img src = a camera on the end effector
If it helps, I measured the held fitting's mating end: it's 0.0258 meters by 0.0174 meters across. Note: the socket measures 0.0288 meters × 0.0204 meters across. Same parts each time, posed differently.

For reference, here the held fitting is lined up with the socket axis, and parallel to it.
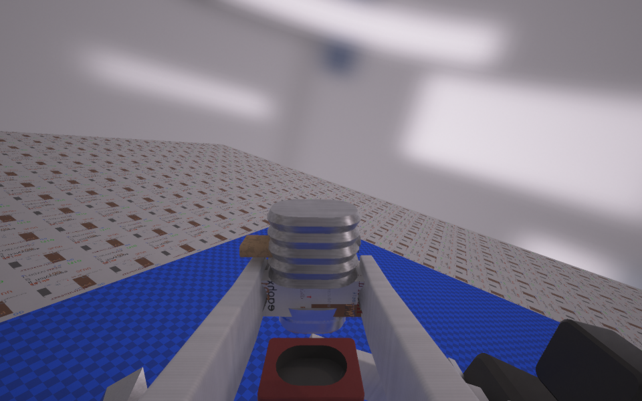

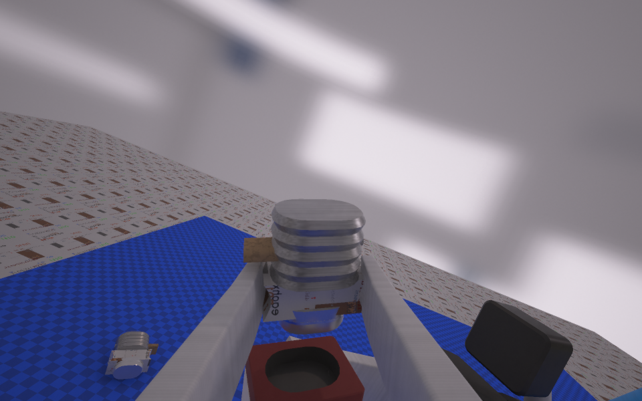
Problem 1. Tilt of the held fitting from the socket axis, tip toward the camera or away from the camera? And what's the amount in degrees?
Away, 5°
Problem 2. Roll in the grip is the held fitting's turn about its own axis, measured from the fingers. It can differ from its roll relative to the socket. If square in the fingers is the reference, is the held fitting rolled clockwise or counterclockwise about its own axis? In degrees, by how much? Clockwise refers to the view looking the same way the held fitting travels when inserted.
Counterclockwise, 12°
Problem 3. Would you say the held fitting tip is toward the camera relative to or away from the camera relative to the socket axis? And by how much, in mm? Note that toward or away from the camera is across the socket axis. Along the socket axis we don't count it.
Away, 6.3 mm
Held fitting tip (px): (310, 318)
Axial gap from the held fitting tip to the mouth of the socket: 16.5 mm
